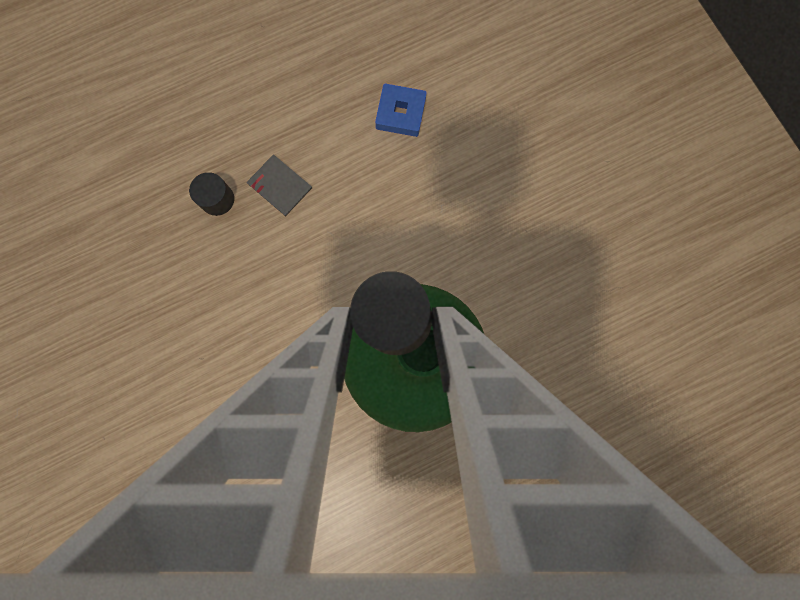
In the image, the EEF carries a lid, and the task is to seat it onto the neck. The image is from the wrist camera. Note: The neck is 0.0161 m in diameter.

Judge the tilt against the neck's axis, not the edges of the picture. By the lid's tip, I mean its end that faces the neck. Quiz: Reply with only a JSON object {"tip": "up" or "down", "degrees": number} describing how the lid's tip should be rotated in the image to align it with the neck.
{"tip": "up", "degrees": 2}
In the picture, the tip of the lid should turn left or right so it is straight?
left
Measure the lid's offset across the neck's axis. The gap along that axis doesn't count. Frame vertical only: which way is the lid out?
Toward the top
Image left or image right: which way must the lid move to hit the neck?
Image right
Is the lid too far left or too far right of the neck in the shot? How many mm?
Left, 8 mm
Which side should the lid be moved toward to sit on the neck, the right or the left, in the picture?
right
